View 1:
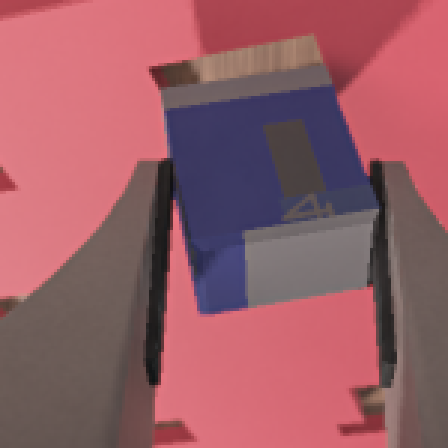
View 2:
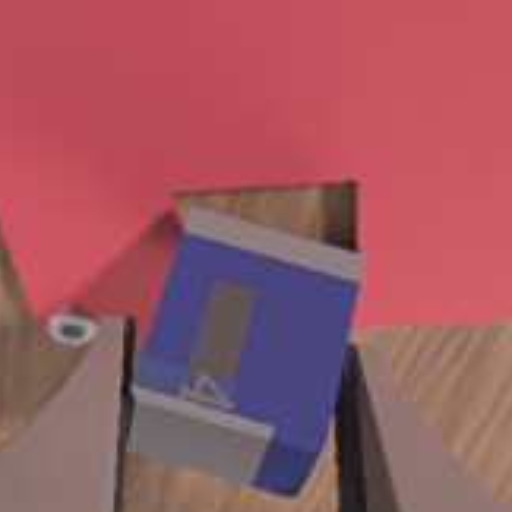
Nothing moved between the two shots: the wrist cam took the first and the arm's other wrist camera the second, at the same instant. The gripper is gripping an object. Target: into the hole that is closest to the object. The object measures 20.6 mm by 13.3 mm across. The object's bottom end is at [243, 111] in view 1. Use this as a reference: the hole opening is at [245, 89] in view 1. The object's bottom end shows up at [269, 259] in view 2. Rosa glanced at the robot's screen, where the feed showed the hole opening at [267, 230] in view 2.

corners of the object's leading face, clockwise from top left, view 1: [167, 88], [315, 66], [313, 132], [174, 153]
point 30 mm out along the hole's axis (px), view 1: [240, 285]
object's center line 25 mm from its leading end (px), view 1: [285, 259]
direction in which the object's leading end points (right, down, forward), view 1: [-0.19, -0.71, 0.68]
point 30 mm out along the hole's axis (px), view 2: [272, 440]
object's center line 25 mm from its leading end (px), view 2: [219, 439]
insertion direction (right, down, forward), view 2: [0.01, -0.79, 0.61]
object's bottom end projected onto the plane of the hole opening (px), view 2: [268, 233]
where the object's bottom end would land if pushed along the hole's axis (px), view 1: [243, 86]

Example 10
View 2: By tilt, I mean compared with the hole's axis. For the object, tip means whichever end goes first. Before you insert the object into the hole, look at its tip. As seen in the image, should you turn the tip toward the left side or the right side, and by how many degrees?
The left side, 13 degrees

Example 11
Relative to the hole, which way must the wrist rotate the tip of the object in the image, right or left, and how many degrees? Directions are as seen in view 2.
Left, 13 degrees

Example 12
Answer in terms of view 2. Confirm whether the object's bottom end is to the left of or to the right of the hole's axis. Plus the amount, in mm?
0 mm

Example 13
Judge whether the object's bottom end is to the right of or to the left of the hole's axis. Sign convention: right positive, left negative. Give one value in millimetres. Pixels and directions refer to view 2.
0

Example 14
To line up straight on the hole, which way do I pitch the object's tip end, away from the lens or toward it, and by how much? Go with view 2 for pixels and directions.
Away from the lens, 3°

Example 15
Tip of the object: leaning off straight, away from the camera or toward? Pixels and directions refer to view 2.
Toward

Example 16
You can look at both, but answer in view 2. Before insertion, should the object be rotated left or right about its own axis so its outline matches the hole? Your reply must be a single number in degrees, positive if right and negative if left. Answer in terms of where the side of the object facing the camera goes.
-15

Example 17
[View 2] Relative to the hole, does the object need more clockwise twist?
No.

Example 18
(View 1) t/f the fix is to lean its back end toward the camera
false

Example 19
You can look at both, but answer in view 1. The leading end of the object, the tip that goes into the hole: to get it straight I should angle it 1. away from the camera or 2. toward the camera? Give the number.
2
